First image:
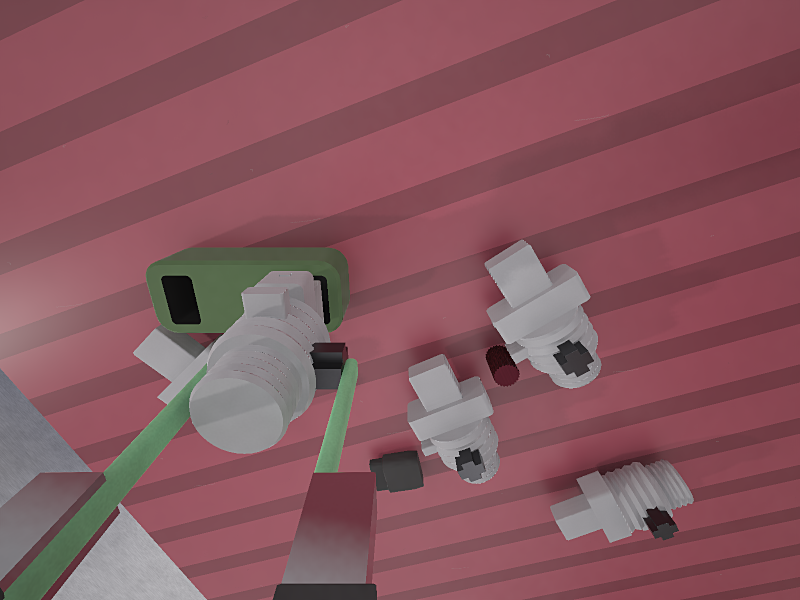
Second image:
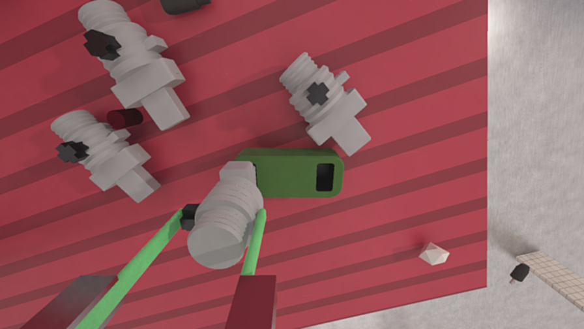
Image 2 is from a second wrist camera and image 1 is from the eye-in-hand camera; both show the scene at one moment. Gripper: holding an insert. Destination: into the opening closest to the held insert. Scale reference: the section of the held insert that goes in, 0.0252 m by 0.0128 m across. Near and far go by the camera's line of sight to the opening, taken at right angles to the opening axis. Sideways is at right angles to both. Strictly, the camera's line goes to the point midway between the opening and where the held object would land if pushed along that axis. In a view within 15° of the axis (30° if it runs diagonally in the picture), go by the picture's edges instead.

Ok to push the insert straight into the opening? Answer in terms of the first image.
Yes. It's lined up and straight, so guide it straight in.
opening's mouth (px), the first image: (313, 300)
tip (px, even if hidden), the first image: (311, 301)
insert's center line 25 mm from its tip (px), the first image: (298, 321)
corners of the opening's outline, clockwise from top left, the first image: (295, 275), (326, 275), (330, 324), (301, 324)
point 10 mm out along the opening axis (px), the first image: (309, 308)
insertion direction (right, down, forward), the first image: [0.00, -0.37, 0.93]
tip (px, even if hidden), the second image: (249, 178)
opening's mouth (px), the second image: (248, 177)
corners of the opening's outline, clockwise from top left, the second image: (237, 163), (255, 163), (257, 191), (240, 191)
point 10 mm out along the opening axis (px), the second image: (245, 182)
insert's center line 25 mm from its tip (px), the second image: (243, 190)
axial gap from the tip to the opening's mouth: 1.1 mm
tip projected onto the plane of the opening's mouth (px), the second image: (249, 177)
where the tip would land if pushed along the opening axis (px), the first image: (311, 300)
